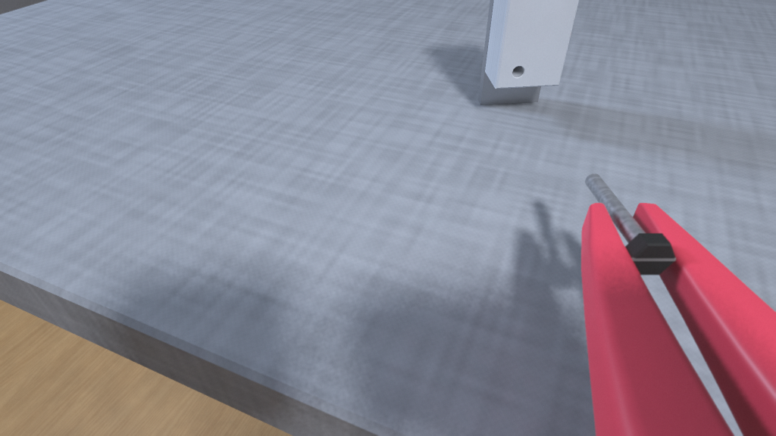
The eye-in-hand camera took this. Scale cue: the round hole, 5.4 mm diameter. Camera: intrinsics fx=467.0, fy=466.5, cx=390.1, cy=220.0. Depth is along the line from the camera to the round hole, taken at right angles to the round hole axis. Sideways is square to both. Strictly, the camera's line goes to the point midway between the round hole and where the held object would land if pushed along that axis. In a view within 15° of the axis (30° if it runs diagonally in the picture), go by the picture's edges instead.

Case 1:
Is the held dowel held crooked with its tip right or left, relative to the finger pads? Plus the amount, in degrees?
0°
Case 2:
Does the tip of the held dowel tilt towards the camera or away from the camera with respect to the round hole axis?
Away
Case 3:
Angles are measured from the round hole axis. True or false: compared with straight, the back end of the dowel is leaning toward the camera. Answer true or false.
true
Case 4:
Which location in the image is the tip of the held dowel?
(592, 180)
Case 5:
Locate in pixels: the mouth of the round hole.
(518, 72)
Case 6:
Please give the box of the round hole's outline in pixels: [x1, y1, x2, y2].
[512, 66, 524, 77]
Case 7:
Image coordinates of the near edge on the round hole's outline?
(515, 67)
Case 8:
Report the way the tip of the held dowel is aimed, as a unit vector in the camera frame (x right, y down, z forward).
[0.02, -0.53, 0.85]
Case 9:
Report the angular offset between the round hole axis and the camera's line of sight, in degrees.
30°
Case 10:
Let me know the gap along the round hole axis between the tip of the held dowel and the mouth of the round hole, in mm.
85.5 mm
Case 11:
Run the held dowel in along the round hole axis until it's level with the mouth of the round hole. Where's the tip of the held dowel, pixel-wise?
(515, 72)
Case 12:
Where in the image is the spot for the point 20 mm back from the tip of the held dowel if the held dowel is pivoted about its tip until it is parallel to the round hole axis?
(621, 220)
